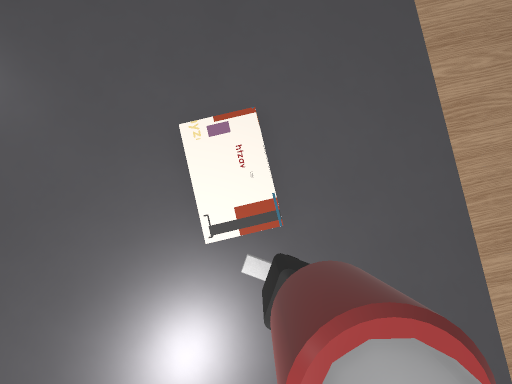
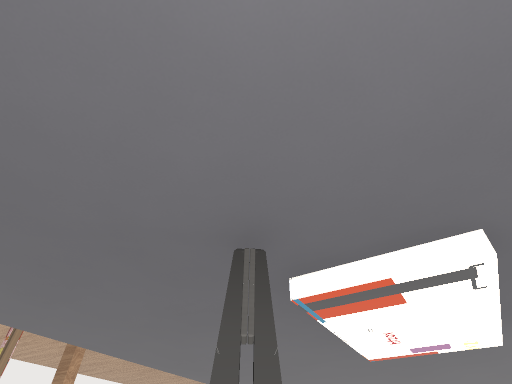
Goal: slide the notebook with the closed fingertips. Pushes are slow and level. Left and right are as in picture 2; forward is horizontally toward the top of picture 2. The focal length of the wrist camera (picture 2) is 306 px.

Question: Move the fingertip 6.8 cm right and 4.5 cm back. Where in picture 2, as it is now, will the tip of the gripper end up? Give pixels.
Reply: (382, 299)

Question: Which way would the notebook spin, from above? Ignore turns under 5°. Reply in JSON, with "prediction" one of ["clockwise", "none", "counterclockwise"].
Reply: {"prediction": "none"}
